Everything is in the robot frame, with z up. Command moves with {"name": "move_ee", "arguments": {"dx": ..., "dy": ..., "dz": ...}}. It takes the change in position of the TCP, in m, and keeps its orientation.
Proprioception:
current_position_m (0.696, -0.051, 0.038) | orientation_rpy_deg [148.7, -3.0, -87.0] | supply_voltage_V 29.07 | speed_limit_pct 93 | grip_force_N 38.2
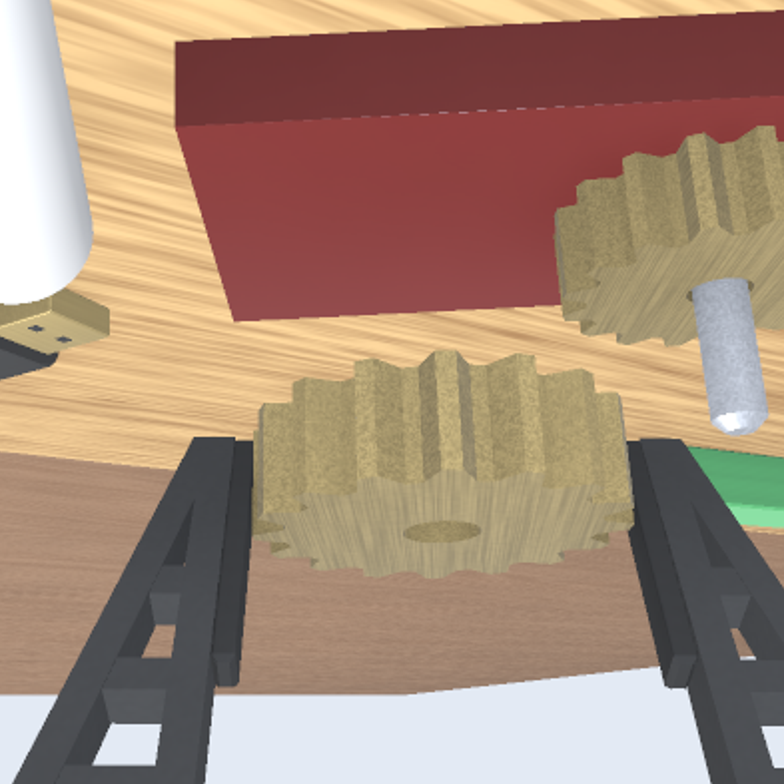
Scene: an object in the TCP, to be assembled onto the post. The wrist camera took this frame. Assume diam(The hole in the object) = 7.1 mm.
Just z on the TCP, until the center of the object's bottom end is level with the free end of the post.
{"name": "move_ee", "arguments": {"dx": 0.000, "dy": 0.000, "dz": -0.002}}
